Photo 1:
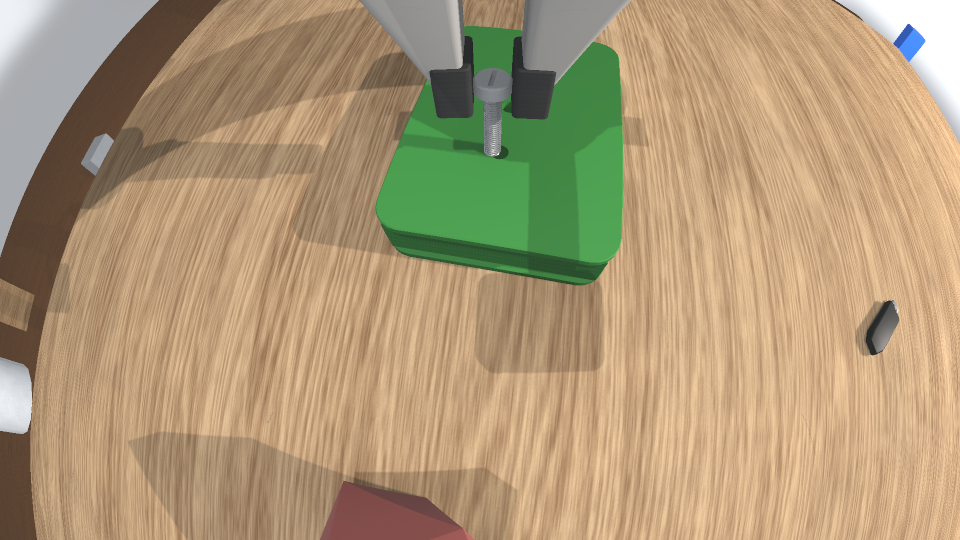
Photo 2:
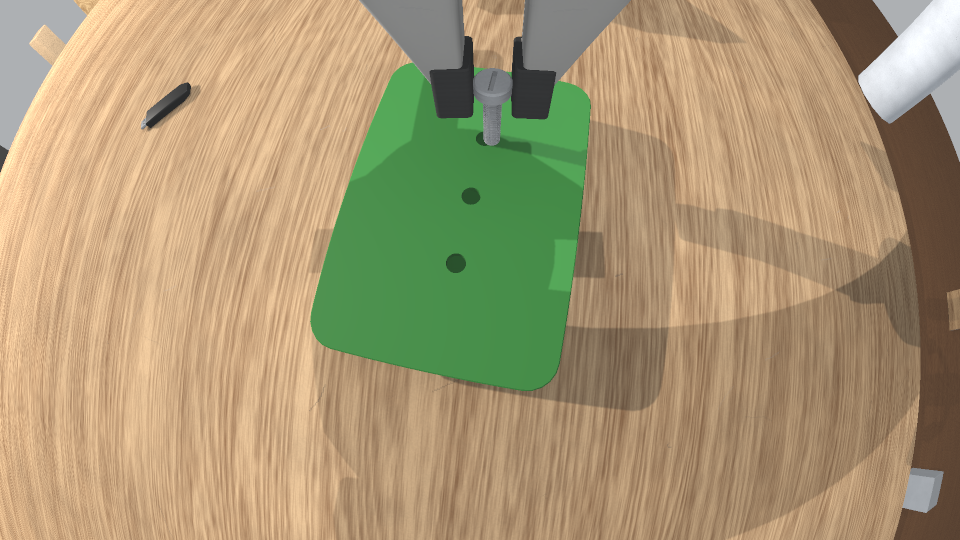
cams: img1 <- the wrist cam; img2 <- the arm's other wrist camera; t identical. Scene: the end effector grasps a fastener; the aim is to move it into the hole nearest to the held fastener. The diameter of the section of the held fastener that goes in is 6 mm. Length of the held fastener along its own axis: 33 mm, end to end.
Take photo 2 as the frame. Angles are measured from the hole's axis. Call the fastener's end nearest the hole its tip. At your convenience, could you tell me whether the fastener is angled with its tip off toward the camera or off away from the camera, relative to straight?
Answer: Away

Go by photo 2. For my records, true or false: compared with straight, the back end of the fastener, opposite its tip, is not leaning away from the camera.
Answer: True

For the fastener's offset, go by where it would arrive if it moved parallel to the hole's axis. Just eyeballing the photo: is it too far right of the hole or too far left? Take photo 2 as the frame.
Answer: It's too far right.
